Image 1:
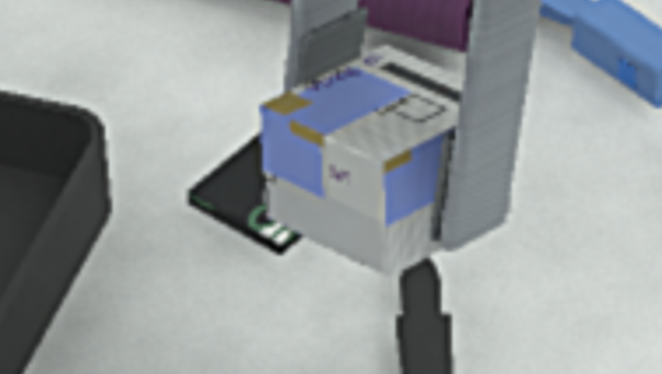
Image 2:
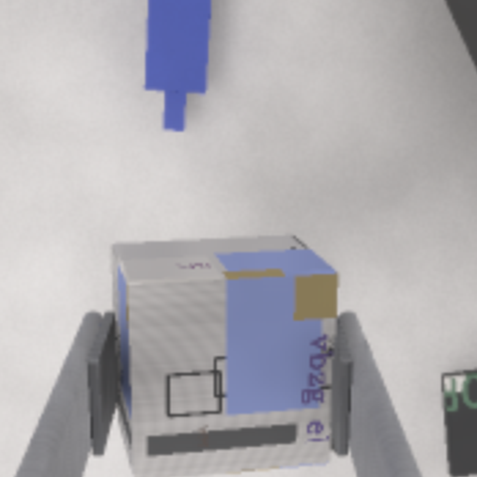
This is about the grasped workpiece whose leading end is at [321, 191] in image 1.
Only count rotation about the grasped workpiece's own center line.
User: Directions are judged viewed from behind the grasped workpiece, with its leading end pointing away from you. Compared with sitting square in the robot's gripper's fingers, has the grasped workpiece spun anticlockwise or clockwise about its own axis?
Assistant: Clockwise

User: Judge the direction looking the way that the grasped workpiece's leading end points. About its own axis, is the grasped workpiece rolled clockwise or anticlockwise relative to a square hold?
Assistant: Clockwise

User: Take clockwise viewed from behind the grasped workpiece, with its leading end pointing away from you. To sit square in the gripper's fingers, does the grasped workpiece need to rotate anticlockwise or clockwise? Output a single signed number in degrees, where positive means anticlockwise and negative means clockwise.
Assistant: +12

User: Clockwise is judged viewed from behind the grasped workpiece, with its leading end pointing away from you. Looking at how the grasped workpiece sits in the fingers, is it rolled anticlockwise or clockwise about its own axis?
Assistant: Clockwise
